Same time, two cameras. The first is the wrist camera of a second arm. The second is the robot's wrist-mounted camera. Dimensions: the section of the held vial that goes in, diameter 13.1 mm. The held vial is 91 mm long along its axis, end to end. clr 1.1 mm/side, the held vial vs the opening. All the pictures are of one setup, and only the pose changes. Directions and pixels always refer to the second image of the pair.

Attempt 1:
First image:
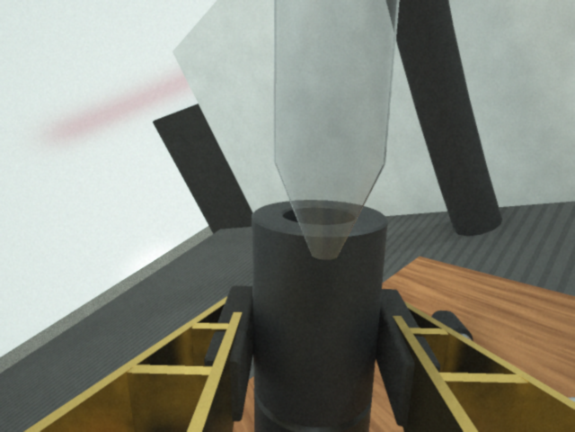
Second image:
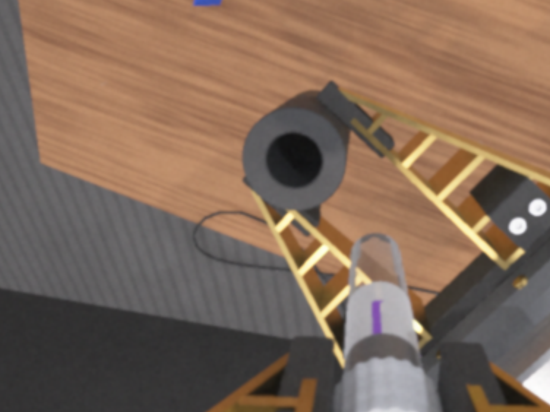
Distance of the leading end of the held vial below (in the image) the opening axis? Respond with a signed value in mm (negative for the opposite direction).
22.6
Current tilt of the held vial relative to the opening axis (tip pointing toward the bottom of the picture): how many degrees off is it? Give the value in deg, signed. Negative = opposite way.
0.0
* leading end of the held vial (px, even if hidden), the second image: (374, 242)
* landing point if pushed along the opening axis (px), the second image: (374, 239)
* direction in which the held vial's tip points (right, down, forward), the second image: [0.00, -0.28, 0.96]

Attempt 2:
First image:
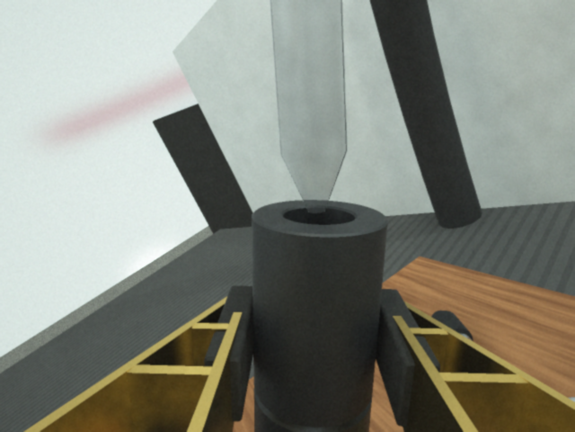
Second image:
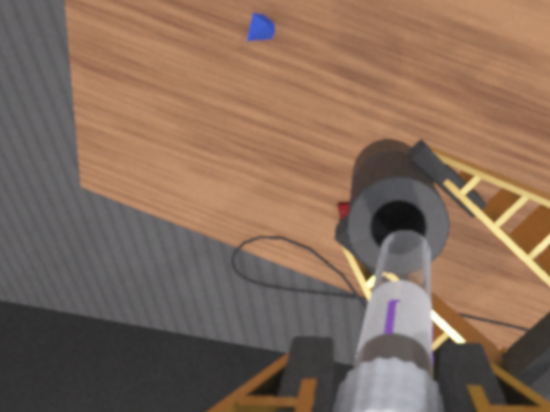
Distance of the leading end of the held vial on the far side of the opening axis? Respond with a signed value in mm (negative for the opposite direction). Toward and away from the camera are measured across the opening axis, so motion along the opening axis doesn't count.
3.6
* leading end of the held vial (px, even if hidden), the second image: (406, 239)
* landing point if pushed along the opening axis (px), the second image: (406, 238)
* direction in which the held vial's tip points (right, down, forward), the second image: [0.10, -0.29, 0.95]

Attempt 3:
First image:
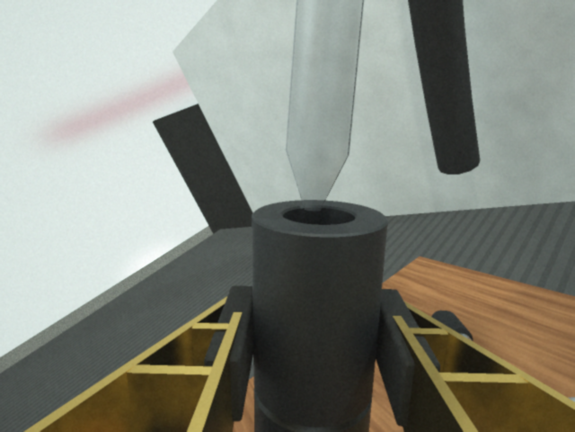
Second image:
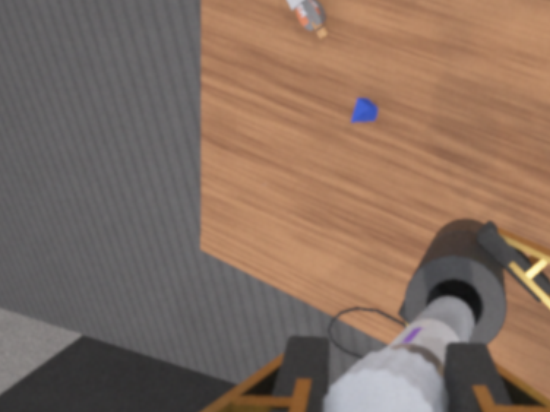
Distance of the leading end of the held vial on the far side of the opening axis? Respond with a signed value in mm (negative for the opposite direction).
2.0
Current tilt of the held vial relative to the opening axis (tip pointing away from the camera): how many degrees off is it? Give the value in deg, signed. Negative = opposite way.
6.9
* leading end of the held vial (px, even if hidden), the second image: (453, 314)
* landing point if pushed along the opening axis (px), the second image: (453, 312)
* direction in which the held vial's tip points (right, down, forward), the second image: [0.26, -0.02, 0.97]

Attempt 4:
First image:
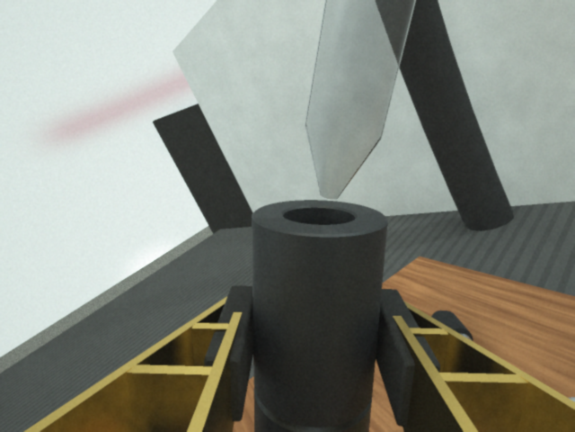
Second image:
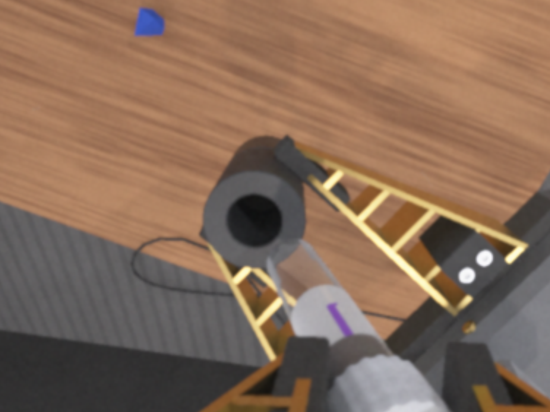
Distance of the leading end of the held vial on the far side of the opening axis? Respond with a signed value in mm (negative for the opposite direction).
5.0
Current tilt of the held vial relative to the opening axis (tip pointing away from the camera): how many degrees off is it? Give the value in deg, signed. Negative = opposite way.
2.3
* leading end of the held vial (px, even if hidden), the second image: (284, 249)
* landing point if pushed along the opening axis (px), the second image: (284, 242)
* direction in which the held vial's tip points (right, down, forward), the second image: [-0.30, -0.26, 0.92]

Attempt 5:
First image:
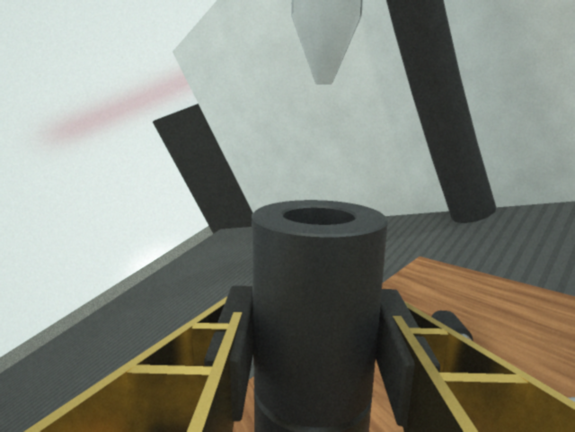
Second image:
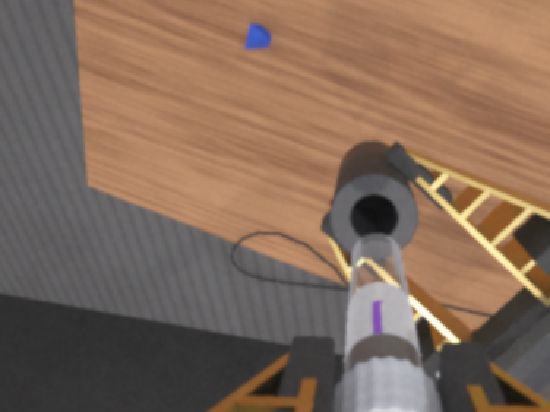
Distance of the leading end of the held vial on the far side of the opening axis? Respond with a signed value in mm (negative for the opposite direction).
0.0
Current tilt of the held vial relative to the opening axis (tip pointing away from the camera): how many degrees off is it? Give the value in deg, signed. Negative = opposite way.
0.0
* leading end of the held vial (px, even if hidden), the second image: (375, 243)
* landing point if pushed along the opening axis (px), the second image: (374, 217)
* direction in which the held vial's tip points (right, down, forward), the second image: [0.00, -0.28, 0.96]

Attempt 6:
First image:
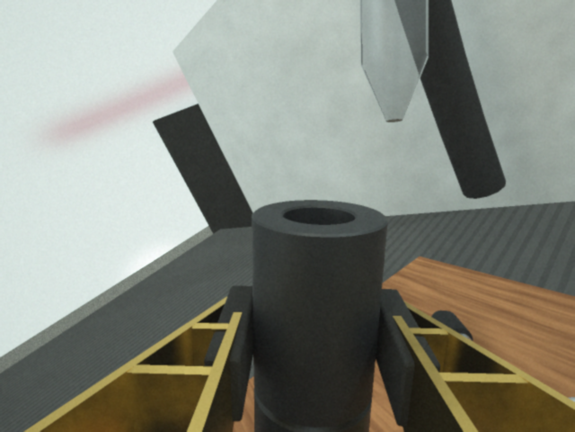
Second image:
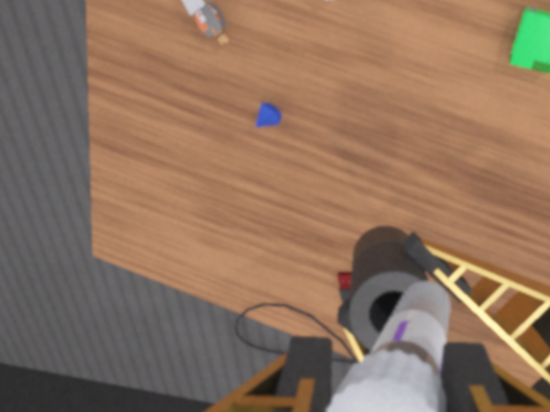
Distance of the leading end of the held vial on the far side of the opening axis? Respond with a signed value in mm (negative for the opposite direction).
-9.9
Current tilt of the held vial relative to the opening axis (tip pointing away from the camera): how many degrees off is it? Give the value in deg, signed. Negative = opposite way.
8.6
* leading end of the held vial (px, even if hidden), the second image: (428, 296)
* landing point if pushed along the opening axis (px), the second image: (421, 277)
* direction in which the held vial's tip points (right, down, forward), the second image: [0.18, -0.08, 0.98]
